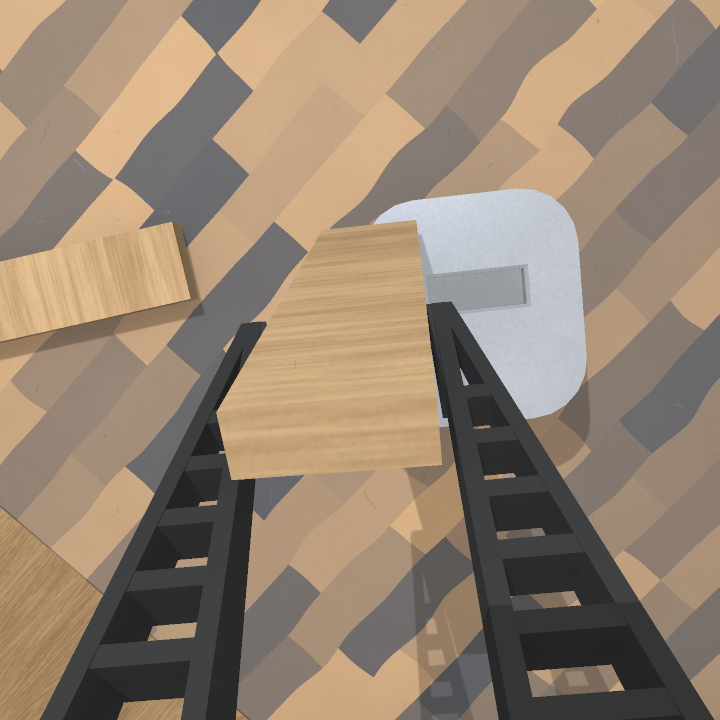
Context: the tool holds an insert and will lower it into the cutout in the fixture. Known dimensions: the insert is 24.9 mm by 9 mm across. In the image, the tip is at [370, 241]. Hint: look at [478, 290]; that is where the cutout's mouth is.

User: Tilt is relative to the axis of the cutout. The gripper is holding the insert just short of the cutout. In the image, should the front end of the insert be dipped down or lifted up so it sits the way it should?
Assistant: down
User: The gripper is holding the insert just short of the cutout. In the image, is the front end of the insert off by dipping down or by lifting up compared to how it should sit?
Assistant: up
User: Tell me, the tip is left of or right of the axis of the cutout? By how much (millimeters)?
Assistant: 29 mm left
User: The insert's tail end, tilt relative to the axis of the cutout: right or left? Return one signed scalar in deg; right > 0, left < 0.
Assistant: -1
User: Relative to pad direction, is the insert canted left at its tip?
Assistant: no
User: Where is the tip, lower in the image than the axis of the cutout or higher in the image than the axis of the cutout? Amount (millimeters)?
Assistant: 13 mm higher
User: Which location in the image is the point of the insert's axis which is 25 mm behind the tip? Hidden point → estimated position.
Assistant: [366, 265]
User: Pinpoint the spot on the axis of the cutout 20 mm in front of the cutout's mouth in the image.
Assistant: [490, 290]
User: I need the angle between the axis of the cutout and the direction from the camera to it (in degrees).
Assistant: 8
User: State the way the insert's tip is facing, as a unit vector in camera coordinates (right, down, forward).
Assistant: [0.06, -0.38, 0.92]
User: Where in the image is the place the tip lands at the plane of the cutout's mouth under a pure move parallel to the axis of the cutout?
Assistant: [371, 243]
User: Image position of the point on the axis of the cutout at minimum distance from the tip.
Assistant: [480, 290]
